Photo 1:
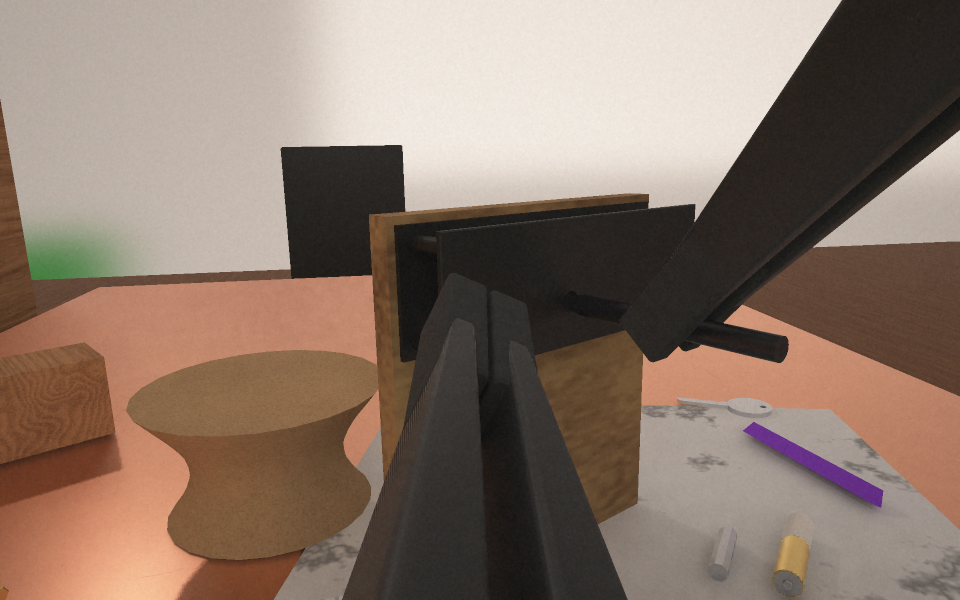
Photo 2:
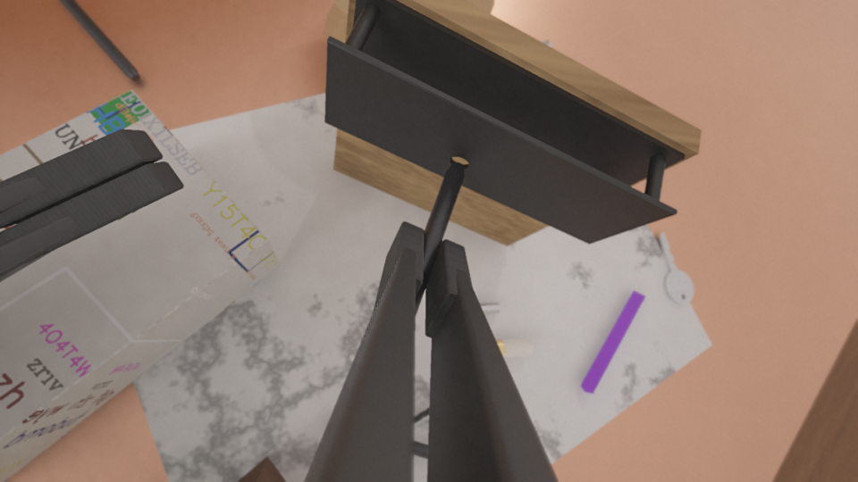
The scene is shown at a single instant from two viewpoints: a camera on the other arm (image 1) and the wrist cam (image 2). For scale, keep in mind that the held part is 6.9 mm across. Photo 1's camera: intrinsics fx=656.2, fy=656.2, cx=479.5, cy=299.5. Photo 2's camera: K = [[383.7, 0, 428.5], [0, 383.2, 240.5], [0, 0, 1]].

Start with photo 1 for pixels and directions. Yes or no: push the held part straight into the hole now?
Yes. It's lined up and straight, so push it straight in.
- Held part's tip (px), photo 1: (573, 302)
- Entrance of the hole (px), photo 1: (570, 301)
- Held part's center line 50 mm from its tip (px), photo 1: (710, 333)
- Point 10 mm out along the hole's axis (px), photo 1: (593, 307)
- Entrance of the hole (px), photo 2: (459, 162)
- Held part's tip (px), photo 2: (458, 165)
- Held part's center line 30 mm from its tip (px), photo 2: (431, 240)
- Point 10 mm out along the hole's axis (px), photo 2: (450, 186)
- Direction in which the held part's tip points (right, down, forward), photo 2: [0.32, -0.89, 0.32]
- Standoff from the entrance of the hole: 1 mm
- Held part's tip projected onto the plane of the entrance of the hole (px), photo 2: (459, 163)
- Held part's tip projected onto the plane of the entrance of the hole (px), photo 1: (570, 302)
